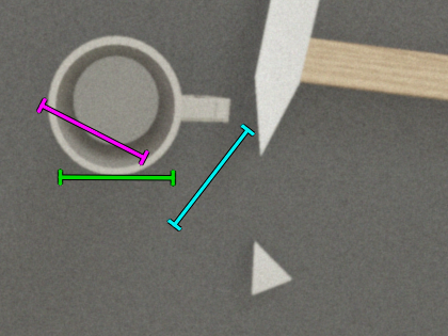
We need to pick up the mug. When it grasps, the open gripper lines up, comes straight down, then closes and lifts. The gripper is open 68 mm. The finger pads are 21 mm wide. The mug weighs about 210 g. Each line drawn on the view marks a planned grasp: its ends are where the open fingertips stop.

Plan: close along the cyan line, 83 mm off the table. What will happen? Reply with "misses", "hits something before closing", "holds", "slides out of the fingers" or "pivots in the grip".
misses
